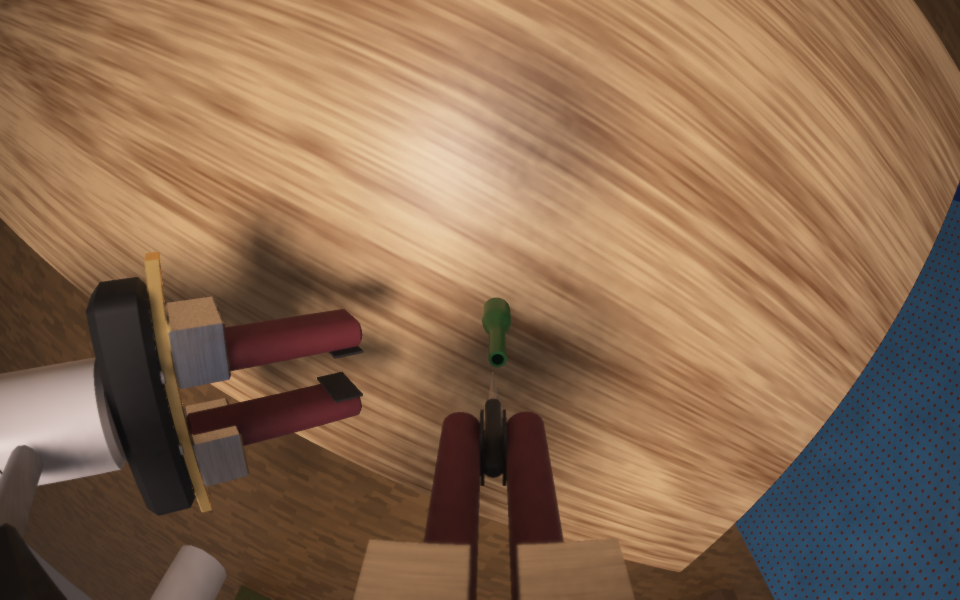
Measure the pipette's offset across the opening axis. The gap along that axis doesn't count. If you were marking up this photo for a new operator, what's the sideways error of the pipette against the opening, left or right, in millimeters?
Left, 2.3 mm

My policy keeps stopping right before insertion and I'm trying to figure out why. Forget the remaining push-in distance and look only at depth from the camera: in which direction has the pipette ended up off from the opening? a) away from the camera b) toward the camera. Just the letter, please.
a

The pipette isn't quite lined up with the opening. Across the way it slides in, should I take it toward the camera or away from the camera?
toward

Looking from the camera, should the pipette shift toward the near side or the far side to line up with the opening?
Near side
